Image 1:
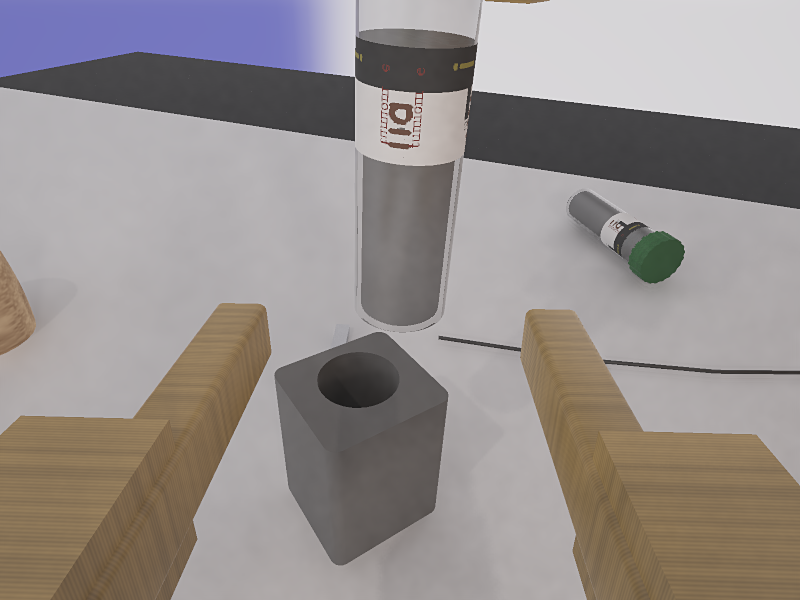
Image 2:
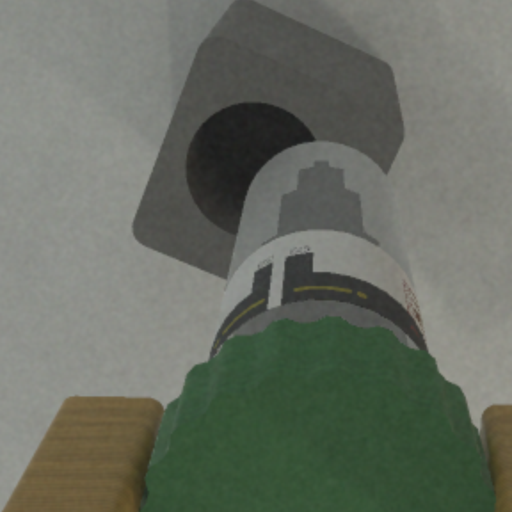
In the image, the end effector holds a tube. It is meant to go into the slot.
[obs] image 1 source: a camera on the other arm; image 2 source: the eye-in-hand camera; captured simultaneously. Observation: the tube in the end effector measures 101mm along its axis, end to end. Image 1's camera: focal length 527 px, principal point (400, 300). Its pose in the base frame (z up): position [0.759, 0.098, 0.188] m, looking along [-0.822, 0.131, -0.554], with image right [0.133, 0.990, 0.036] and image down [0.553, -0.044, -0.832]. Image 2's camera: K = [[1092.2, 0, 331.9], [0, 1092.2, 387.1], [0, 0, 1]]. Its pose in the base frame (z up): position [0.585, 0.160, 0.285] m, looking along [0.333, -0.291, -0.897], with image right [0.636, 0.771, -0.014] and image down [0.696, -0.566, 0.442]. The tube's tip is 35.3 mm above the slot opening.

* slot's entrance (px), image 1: (358, 378)
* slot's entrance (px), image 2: (255, 172)
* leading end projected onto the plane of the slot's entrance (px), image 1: (395, 392)
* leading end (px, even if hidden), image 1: (399, 307)
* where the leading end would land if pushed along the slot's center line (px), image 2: (325, 165)
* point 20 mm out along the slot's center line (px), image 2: (246, 200)
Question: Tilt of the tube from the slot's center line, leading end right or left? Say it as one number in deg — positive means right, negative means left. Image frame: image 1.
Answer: -1
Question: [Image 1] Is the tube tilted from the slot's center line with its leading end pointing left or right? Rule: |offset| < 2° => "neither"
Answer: neither
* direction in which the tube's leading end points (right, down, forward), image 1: [-0.05, 0.83, 0.56]
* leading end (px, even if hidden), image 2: (321, 217)
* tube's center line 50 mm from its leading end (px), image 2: (320, 326)
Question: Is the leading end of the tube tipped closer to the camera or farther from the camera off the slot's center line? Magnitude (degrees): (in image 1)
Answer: farther, 1°
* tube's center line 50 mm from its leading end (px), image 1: (409, 145)
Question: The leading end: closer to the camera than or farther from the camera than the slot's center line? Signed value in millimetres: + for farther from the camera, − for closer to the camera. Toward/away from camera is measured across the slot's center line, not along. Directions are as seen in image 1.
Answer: -6.8
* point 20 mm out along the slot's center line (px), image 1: (358, 333)
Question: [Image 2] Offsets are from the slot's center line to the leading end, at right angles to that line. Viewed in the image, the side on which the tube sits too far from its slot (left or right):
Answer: Right
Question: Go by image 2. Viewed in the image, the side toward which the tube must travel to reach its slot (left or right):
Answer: Left
